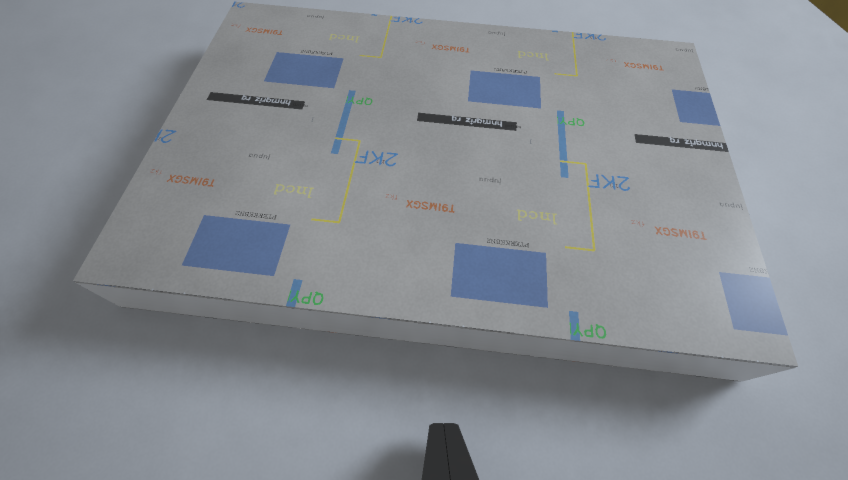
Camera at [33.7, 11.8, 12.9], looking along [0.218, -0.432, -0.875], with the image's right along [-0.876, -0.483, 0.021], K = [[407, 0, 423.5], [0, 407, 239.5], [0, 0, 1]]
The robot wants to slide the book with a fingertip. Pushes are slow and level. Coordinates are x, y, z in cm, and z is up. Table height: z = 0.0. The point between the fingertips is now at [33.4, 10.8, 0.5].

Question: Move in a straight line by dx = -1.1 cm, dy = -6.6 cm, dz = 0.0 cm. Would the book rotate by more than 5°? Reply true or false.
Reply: true
